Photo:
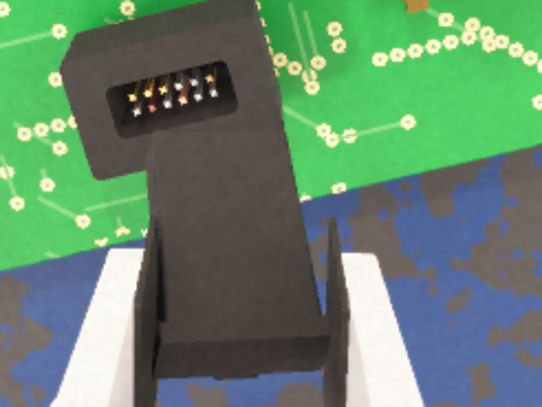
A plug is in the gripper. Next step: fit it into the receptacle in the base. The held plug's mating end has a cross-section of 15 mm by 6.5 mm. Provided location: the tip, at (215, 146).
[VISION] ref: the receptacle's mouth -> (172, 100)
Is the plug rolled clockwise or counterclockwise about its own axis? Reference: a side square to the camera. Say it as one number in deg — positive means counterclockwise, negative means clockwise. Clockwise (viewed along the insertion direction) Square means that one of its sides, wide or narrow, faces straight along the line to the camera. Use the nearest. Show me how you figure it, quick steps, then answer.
Across its tip, its midline runs from (147, 146) to (281, 145)
Square to the camera, that would run from (147, 156) to (282, 136)
So it's rolled about 13° clockwise
Answer: -13
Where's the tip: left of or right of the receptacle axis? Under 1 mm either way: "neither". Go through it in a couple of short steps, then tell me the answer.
Tip at (215, 146), receptacle at (172, 100)
Gap along the axis ≈ 14.6 mm
Pushed straight in, it lands at (218, 94)
Its miss has a component of 45.7 px right
Scale that way ≈ 8.09 px/mm
Offset = 45.7 / 8.09 = 5.6 mm
Answer: Right
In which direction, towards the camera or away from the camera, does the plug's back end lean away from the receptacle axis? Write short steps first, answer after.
If it were straight, the plug would be seen about 25° from end-on
It's seen about 54° from end-on
Its back end leans 54 - 25 = 29° away from the camera, so its tip points towards the camera
Answer: Away
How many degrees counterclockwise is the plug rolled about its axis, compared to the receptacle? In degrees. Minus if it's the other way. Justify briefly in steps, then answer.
Across its tip, its midline runs from (147, 146) to (281, 145)
Matched to the receptacle, that would run from (149, 162) to (281, 130)
So it's rolled about 22° clockwise
Answer: -22
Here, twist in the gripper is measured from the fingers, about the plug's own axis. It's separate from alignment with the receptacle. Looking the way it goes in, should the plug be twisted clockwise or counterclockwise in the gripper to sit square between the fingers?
It should be twisted counterclockwise in the gripper.
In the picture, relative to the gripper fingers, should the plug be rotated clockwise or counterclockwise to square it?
It should be rotated counterclockwise.
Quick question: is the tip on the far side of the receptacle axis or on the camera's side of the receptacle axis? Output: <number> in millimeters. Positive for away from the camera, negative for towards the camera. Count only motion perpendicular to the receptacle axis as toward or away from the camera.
-1.4
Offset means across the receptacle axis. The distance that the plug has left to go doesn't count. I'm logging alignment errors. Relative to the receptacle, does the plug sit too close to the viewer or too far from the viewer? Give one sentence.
It sits too close to the viewer.
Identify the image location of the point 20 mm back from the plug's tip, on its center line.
(238, 316)
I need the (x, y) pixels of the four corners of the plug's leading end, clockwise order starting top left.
(150, 128), (286, 127), (276, 163), (144, 164)
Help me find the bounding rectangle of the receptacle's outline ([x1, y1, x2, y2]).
[103, 59, 240, 140]
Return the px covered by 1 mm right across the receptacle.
8.1
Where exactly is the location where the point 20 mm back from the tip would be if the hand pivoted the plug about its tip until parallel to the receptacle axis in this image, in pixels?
(208, 240)
